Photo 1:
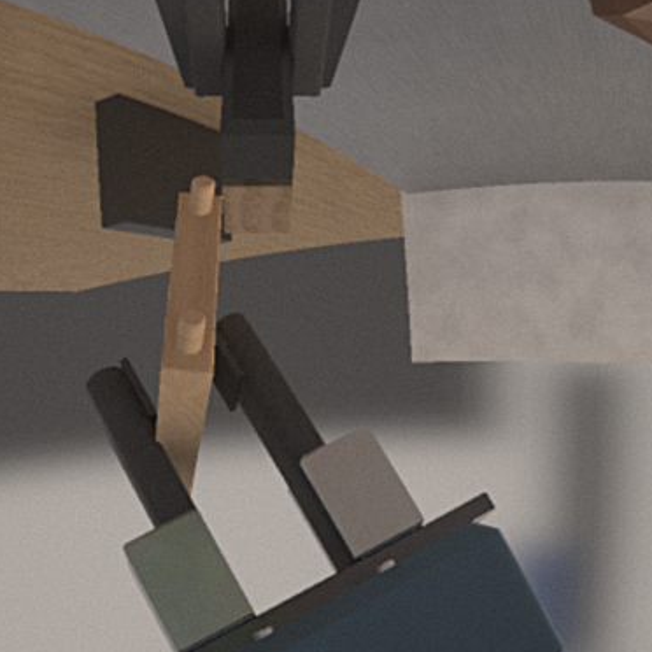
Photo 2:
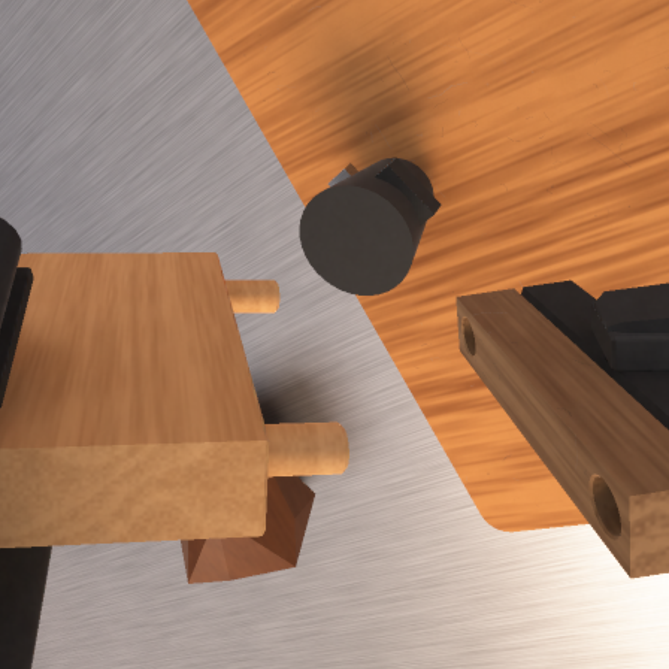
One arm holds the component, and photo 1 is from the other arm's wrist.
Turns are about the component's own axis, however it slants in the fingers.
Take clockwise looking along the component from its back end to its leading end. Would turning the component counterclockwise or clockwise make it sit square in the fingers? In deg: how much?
clockwise, 30°
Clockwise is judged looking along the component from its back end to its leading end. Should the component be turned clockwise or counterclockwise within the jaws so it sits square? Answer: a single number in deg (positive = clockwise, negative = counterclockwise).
+30
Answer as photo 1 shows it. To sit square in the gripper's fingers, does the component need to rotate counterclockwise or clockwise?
counterclockwise
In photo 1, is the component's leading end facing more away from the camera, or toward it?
toward
